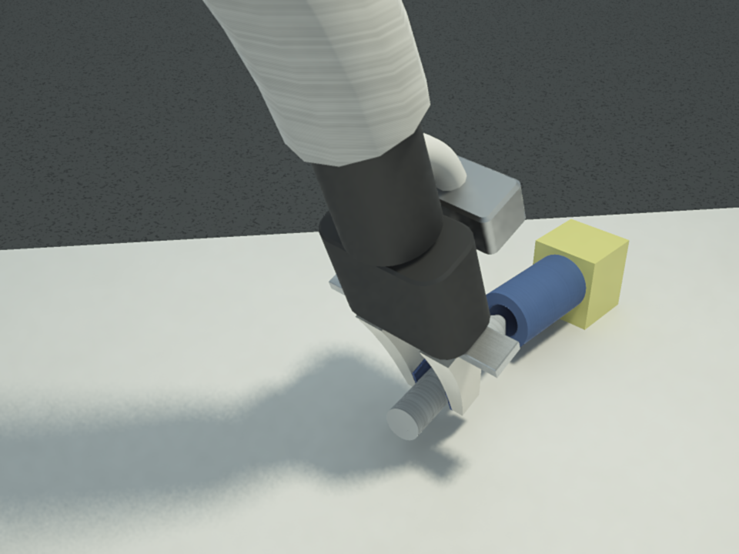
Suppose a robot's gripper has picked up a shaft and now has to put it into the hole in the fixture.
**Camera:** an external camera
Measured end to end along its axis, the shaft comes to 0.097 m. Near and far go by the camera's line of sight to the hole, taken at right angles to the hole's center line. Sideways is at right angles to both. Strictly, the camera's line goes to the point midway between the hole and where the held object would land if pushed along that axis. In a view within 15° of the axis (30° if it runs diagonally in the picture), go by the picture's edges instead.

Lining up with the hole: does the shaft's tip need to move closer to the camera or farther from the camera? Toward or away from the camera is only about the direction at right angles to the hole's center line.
farther

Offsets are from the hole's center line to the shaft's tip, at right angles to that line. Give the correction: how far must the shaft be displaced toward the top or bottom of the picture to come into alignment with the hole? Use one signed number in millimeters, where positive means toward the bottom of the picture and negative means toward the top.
+1.0 mm

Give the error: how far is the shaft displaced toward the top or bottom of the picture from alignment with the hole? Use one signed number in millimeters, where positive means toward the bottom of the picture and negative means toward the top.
-1.0 mm

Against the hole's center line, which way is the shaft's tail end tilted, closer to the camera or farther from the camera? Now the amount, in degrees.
3.5 degrees closer

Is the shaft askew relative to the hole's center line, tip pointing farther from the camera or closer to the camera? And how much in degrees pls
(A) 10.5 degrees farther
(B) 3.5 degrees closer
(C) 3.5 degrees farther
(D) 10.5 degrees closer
C

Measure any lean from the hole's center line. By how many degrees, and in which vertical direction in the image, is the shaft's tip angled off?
8.6° up

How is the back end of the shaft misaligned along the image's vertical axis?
Tilted down
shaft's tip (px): x=499, y=320
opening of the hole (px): x=501, y=321
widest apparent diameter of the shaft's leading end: 13 px
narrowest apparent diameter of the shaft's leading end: 10 px
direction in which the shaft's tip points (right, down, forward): [0.57, -0.46, 0.68]
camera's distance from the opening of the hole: 48.3 cm
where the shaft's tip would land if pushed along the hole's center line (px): x=502, y=318
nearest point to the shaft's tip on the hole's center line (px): x=498, y=323
